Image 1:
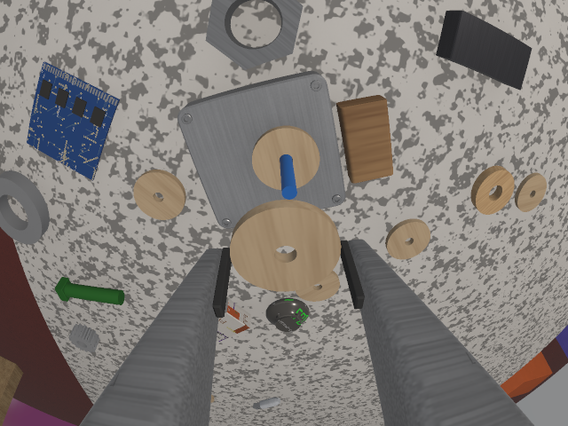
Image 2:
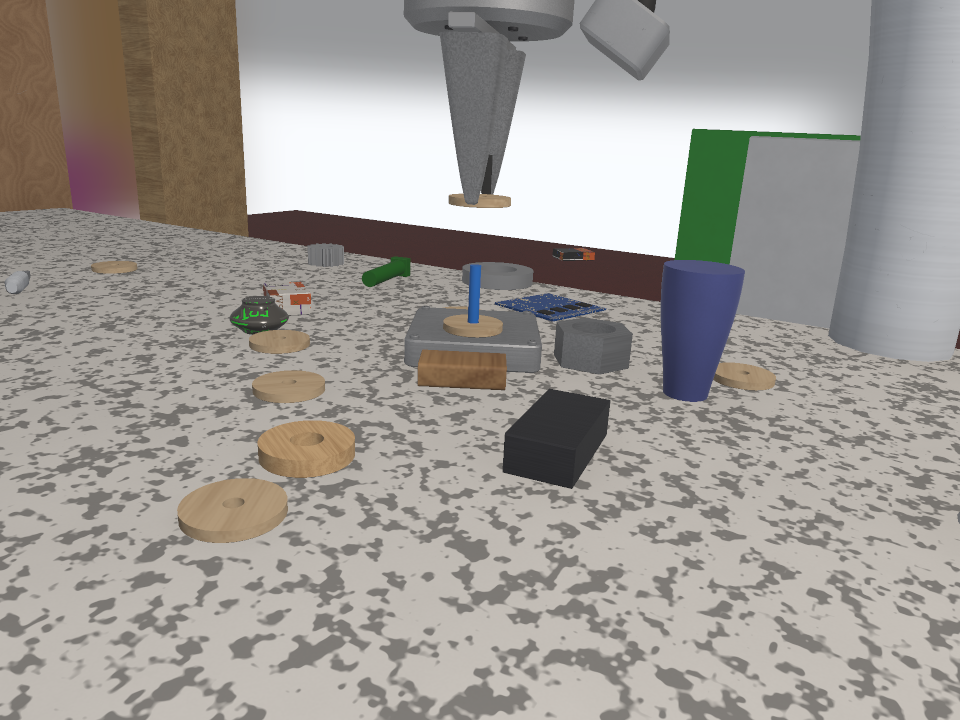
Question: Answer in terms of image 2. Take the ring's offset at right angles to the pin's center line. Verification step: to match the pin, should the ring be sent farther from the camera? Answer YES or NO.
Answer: NO
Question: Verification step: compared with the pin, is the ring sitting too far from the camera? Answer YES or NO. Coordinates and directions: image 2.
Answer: YES
